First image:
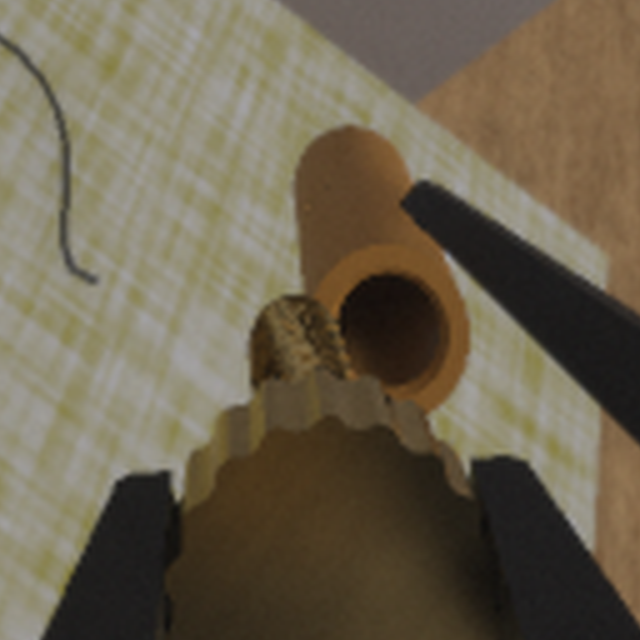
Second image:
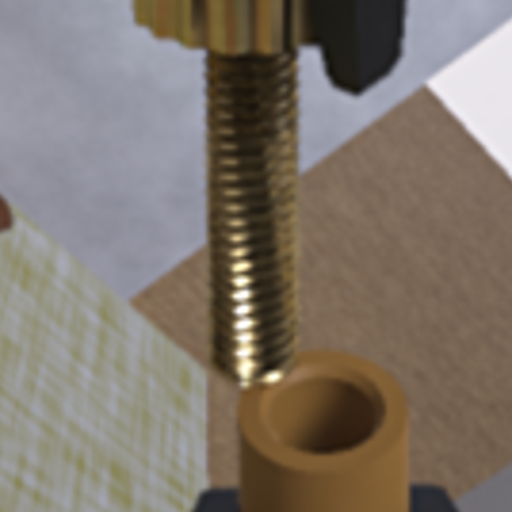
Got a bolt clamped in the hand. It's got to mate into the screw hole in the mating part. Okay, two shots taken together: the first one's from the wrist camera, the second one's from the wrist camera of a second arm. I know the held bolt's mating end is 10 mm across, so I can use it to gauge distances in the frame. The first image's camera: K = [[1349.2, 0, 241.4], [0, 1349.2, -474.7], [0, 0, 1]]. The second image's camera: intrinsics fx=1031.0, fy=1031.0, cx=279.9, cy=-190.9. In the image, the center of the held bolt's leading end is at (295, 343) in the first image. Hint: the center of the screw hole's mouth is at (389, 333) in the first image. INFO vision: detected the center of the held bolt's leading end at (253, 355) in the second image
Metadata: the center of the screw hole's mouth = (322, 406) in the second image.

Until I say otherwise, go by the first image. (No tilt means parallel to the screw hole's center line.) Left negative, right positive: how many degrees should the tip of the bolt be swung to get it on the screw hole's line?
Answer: 2°
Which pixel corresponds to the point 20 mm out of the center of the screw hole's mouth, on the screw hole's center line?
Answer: (410, 416)
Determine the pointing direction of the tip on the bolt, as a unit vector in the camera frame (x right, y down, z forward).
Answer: [-0.02, 0.21, 0.98]
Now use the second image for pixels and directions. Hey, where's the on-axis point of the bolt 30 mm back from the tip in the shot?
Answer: (252, 92)
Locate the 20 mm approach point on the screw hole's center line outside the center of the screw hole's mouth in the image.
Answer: (320, 221)
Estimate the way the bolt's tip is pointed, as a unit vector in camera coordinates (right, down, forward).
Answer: [0.00, 0.99, 0.17]
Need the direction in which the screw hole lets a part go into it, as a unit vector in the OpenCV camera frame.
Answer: [0.02, 0.99, 0.14]
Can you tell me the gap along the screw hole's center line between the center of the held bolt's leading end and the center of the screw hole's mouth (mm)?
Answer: 0.7 mm
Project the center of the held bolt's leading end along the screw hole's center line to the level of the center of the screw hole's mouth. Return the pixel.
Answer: (253, 361)
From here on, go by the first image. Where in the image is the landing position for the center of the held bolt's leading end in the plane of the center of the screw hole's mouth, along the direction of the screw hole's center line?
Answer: (294, 341)
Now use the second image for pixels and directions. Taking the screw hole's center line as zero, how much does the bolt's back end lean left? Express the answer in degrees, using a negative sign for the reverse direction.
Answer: -1
